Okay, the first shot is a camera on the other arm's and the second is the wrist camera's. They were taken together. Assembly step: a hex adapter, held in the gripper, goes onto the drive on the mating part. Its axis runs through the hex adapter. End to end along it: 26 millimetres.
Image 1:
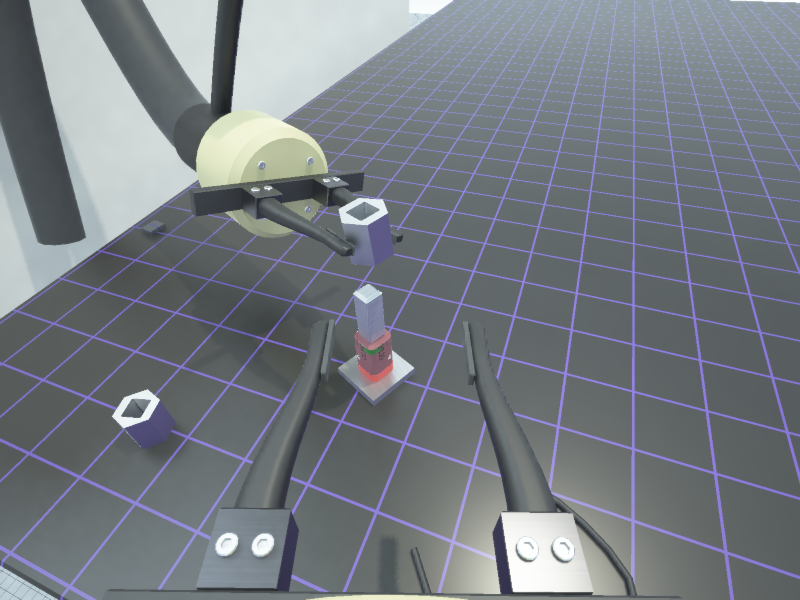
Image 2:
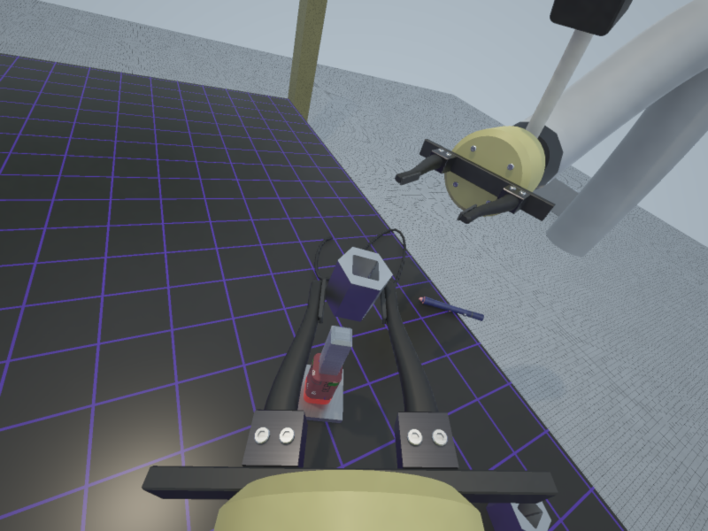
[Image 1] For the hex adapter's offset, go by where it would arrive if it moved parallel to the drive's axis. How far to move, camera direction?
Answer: 1.1 mm toward the camera.
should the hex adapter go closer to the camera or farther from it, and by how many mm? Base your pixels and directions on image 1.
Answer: closer to the camera, 1.1 mm
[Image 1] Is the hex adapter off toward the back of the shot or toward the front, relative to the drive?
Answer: Toward the back
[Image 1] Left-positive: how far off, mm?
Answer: -4.3 mm
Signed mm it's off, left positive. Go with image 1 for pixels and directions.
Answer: -4.3 mm
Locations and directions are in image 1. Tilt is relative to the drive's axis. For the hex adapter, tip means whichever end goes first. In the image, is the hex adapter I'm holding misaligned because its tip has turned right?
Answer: Yes
